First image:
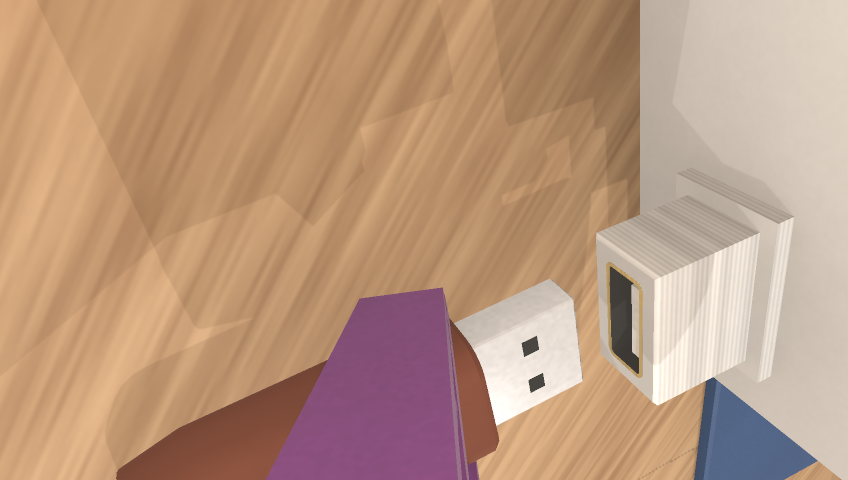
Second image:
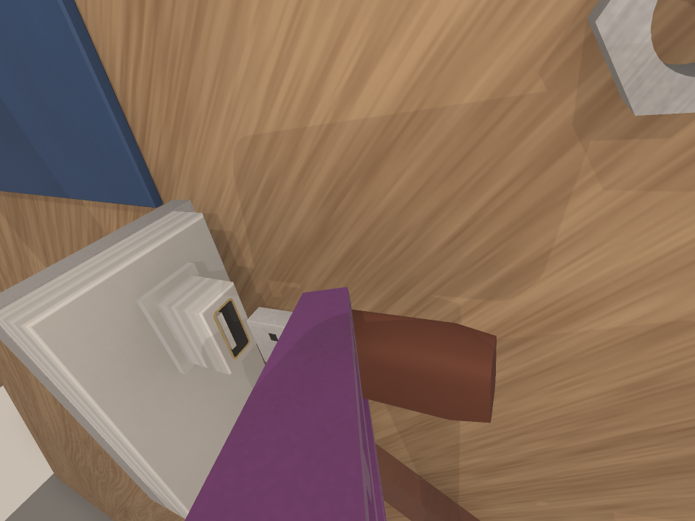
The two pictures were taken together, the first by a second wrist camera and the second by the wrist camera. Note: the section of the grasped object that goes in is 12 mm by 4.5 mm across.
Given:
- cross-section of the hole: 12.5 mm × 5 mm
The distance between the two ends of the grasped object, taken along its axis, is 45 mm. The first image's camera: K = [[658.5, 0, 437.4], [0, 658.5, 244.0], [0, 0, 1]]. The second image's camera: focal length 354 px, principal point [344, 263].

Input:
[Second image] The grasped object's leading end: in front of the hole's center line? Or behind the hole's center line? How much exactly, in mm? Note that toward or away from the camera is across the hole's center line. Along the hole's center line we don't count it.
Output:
1.6 mm behind
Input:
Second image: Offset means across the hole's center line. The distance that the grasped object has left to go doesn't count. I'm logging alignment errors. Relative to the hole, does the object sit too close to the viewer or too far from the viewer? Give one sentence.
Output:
It sits too far from the viewer.
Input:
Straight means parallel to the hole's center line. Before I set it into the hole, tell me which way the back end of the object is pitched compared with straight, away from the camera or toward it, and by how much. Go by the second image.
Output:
Toward the camera by 1.8°
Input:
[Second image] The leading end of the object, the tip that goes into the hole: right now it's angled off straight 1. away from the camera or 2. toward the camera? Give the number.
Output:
1
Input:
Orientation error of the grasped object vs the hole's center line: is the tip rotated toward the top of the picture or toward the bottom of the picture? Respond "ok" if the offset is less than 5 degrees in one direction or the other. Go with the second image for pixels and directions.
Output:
ok
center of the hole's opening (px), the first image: [624, 321]
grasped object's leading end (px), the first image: [567, 330]
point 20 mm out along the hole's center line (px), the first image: [463, 395]
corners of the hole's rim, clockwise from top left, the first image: [609, 264], [639, 287], [639, 375], [611, 350]
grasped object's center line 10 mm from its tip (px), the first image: [487, 370]
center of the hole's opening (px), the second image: [232, 329]
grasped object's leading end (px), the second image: [261, 334]
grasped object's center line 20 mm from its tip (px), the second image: [346, 351]
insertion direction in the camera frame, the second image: [-0.90, -0.10, 0.43]
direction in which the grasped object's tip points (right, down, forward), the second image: [-0.89, -0.06, 0.45]
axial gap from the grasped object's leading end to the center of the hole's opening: 6.5 mm
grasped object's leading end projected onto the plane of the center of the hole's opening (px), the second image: [238, 329]
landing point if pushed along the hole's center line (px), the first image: [617, 307]
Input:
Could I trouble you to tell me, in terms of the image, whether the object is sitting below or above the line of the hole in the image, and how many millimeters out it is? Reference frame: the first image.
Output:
Above, 1.6 mm
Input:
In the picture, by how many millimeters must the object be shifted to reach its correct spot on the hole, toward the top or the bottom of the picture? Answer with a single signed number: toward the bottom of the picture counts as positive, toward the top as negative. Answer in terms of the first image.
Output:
+1.6 mm
